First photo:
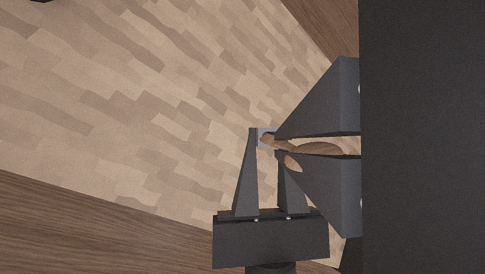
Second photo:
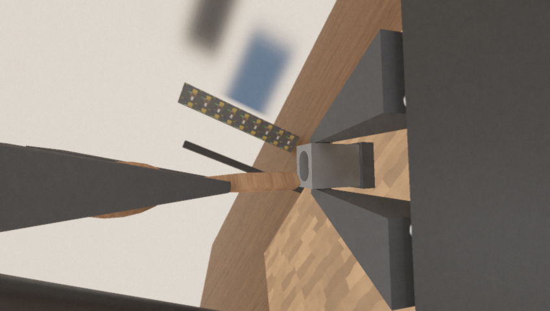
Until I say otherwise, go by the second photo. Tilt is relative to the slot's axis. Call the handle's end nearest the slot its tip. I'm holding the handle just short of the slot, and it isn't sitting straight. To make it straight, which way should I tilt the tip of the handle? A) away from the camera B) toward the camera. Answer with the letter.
B

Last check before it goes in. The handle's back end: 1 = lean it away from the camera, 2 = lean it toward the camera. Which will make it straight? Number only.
1

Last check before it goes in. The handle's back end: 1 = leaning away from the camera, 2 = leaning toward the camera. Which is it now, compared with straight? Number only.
2

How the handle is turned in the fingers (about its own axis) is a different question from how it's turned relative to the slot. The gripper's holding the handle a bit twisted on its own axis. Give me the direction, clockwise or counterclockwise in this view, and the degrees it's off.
Counterclockwise, 30.0°

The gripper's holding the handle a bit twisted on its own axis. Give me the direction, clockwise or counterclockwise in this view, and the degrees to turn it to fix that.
Clockwise, 30.0°

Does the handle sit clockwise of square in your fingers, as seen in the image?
No

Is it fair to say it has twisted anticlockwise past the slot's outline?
Yes

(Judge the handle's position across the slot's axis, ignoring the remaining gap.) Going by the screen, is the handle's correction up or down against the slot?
The correction is up on the screen.

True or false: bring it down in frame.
False
